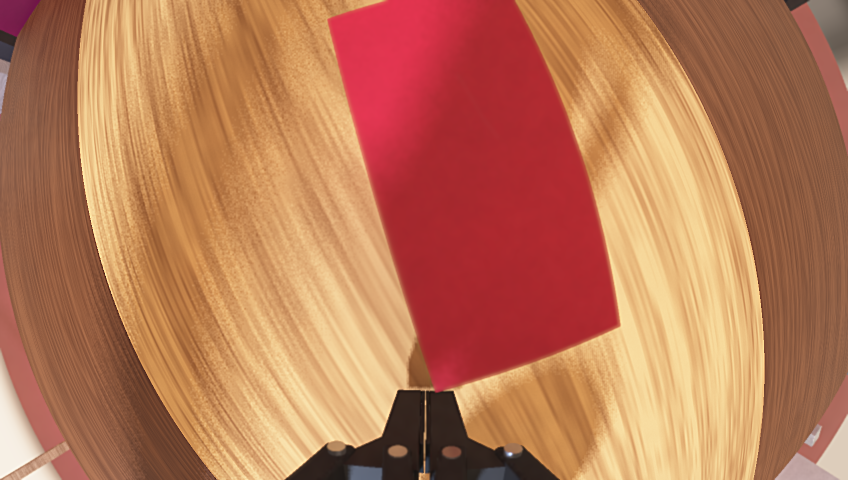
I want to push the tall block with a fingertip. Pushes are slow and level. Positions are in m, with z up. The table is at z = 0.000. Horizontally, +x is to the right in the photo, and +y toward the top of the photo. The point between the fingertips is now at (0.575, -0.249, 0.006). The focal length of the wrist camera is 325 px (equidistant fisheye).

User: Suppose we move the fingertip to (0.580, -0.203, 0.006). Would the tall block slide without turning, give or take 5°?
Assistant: Yes

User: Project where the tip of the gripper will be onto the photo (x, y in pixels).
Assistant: (442, 278)

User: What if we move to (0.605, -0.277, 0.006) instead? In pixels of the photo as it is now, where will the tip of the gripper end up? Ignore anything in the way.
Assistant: (501, 458)

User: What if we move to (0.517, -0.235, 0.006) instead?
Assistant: (269, 359)
